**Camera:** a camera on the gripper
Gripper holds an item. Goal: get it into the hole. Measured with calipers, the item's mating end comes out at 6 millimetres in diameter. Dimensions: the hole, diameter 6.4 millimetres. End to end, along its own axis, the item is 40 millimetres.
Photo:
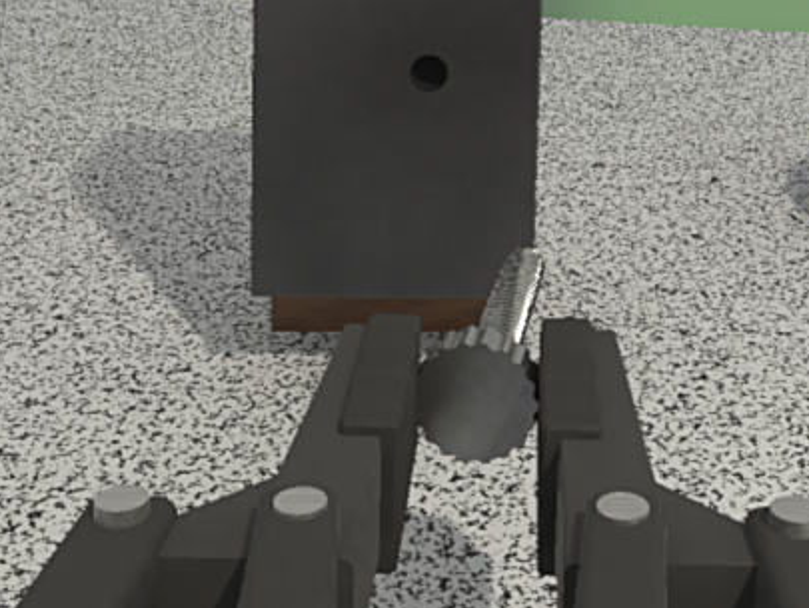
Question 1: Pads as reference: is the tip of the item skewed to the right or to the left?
Right
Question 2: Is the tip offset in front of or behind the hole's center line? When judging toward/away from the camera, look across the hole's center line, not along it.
Behind
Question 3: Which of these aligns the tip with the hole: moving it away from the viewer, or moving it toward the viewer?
Toward
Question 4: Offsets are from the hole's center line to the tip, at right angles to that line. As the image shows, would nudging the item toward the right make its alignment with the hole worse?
Yes
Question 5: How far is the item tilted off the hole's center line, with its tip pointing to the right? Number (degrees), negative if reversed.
10
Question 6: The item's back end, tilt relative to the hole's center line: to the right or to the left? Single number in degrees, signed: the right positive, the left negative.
-10
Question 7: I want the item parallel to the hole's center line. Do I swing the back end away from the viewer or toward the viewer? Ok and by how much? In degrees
1° toward
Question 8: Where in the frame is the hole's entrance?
x=428, y=73
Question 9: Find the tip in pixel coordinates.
x=525, y=267
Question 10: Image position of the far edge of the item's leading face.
x=525, y=287
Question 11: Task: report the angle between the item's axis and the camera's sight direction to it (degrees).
23
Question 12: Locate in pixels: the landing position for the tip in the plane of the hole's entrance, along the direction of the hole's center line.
x=516, y=172
